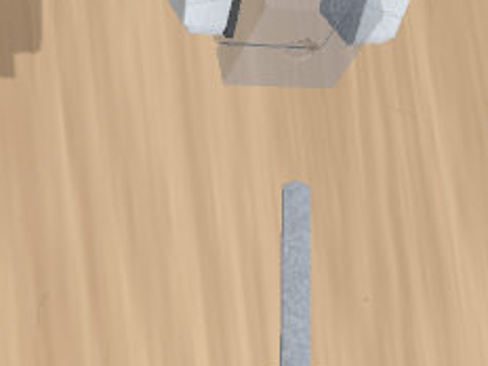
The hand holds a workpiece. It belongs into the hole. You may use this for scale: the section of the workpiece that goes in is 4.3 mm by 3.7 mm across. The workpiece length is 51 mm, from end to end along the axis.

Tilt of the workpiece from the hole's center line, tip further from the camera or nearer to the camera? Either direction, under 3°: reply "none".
further
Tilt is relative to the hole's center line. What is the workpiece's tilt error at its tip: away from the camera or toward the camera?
The tip is off by 12° away from the camera.
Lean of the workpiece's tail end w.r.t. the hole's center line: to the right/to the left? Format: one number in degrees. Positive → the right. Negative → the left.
-10
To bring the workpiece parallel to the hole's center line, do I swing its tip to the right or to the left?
left
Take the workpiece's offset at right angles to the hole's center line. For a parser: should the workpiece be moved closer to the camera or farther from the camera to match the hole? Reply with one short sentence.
It should be moved closer to the camera.
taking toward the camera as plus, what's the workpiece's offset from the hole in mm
-2.3 mm
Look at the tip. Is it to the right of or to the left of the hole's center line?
left
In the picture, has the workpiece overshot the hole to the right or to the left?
It has overshot to the left.
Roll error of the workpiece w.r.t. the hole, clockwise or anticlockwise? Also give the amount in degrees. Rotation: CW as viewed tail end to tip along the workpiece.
Unclear from this view: somewhere between 4° clockwise and 27° anticlockwise. I'd look again from closer, or from another side.
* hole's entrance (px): [301, 50]
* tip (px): [295, 188]
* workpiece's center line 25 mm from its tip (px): [295, 341]
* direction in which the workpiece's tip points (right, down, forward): [0.02, -0.86, 0.50]
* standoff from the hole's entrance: 20.1 mm
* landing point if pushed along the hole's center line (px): [269, 67]
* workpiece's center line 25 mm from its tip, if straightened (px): [331, 352]
